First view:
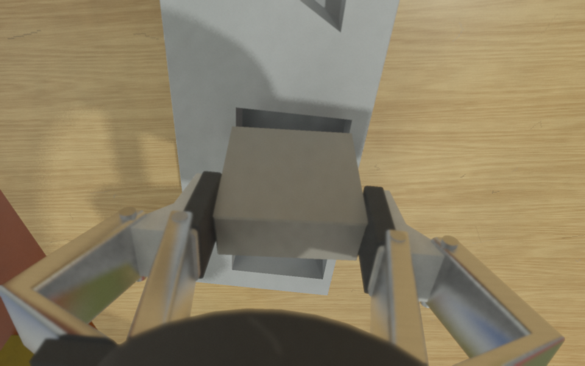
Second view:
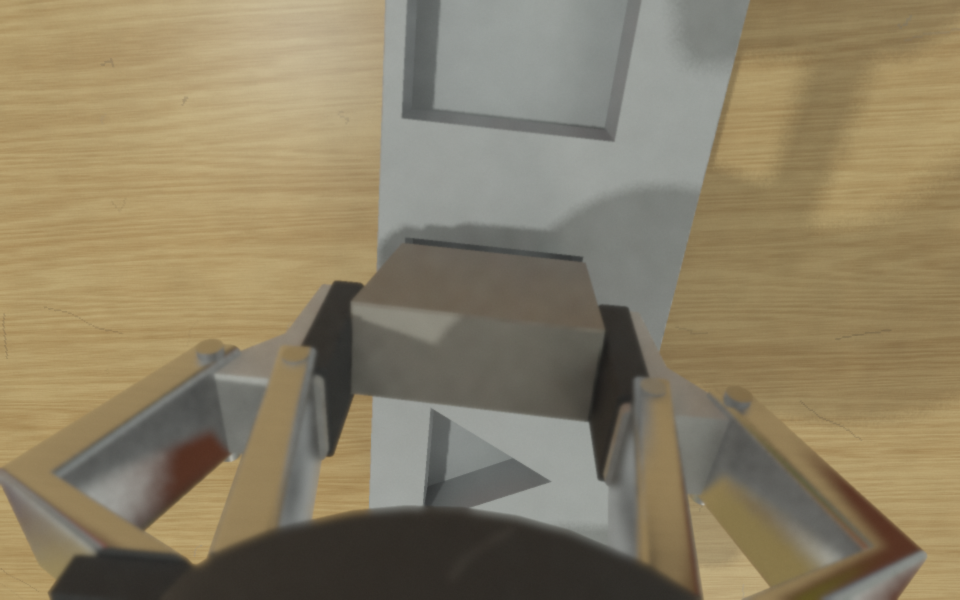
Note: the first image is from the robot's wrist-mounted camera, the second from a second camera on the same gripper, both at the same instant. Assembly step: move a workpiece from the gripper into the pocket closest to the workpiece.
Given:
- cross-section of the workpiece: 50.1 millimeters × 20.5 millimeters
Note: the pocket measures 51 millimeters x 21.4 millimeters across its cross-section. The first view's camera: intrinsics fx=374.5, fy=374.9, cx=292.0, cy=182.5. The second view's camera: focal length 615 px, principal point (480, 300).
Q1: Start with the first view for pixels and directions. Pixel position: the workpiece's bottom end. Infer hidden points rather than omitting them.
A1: (290, 148)
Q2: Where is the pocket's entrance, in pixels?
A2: (291, 134)
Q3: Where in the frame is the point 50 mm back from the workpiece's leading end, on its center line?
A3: (289, 239)
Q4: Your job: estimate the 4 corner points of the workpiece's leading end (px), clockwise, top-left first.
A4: (233, 126), (350, 133), (342, 167), (235, 162)
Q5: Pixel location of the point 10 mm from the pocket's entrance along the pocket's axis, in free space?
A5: (290, 146)
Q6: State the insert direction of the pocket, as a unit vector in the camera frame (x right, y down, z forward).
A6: [0.06, -0.61, 0.79]
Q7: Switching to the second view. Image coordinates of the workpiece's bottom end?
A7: (489, 287)
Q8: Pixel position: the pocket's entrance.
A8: (490, 281)
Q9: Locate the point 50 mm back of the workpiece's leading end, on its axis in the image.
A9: (472, 362)
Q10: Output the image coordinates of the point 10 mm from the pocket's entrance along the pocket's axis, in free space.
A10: (489, 295)
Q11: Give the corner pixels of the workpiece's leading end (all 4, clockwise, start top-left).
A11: (404, 244), (582, 263), (573, 329), (401, 310)
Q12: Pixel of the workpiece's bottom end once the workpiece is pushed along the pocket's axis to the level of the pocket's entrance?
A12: (490, 275)
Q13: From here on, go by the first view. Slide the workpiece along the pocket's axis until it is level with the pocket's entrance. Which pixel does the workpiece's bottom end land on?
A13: (291, 138)
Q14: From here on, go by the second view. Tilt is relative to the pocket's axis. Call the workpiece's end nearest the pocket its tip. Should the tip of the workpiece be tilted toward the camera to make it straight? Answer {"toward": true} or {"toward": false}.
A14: {"toward": true}
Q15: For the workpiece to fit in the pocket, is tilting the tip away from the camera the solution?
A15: No
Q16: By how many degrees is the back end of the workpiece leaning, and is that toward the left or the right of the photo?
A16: 3°, toward the left.
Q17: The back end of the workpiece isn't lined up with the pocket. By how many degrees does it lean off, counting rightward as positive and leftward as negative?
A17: -3°
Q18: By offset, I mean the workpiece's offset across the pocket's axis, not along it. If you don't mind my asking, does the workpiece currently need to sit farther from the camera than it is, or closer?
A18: farther
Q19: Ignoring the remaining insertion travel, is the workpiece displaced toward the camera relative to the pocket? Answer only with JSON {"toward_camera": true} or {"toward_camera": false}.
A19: {"toward_camera": true}
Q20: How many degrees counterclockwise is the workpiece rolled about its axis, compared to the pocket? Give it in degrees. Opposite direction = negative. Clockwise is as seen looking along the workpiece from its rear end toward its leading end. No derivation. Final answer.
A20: +1
